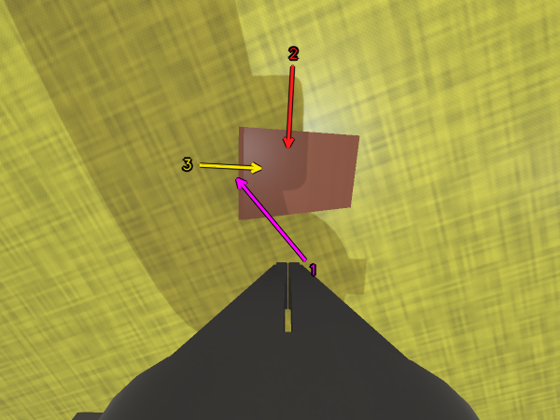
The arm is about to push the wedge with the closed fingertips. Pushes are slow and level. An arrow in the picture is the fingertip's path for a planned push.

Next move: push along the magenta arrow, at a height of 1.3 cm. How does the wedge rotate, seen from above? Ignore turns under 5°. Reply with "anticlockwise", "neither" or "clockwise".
clockwise
